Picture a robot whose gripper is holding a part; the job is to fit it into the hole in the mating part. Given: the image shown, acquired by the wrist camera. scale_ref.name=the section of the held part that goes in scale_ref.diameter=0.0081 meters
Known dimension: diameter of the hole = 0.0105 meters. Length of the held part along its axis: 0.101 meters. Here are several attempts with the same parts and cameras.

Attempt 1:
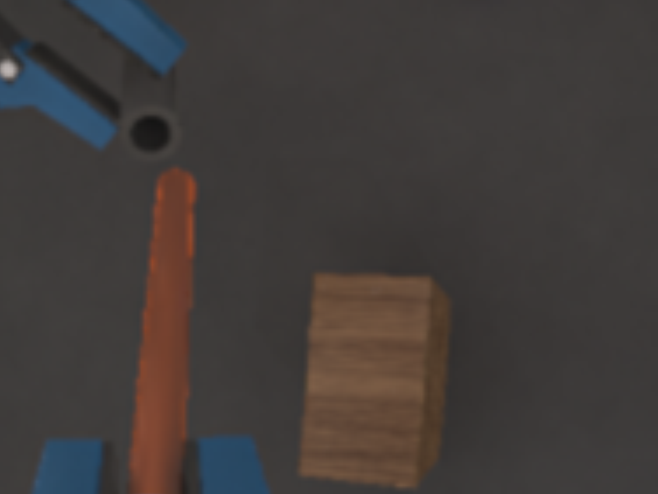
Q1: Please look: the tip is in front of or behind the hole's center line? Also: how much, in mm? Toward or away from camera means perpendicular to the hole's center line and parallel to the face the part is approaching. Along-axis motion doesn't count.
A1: Behind, 4 mm

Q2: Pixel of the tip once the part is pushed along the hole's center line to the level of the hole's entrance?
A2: [173, 145]

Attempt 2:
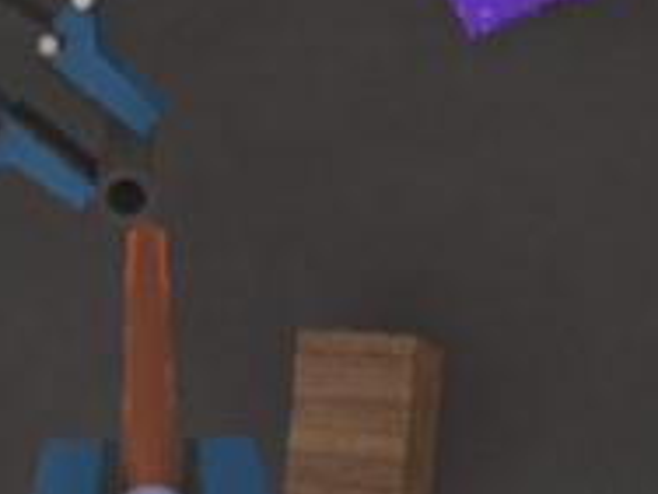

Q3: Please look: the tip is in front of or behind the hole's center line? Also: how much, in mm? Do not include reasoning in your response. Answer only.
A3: Behind, 4 mm

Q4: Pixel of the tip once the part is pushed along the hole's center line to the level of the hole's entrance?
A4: [146, 213]

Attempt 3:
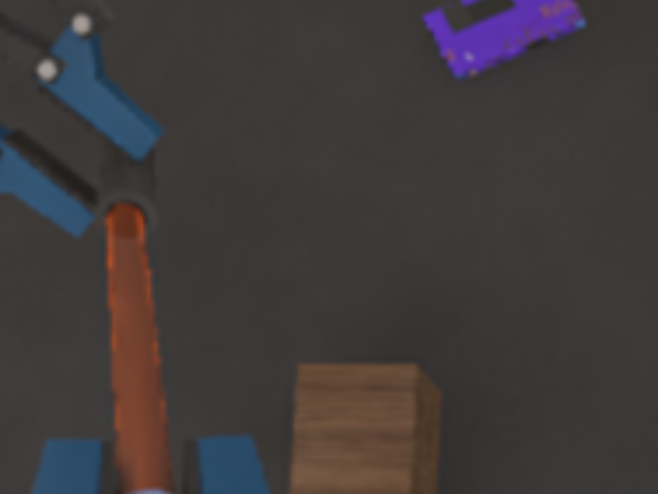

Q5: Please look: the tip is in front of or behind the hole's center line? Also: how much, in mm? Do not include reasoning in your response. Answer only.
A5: In front, 4 mm

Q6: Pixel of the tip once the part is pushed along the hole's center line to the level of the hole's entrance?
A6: [124, 204]

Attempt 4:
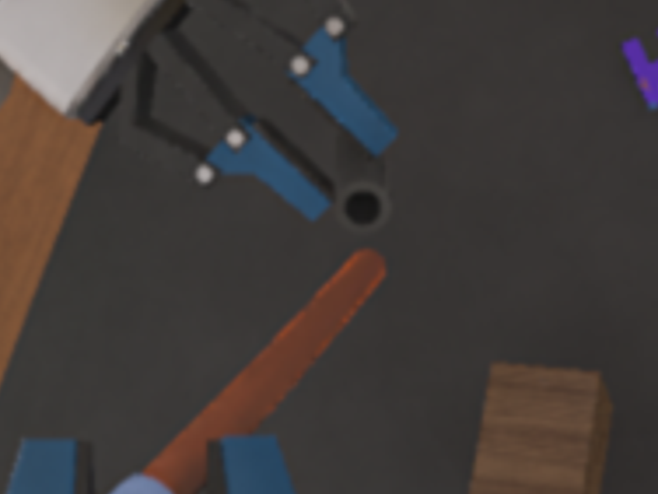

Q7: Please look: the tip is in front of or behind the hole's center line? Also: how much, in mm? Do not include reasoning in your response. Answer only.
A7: In front, 1 mm

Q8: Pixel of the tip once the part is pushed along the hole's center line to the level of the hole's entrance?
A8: [365, 203]
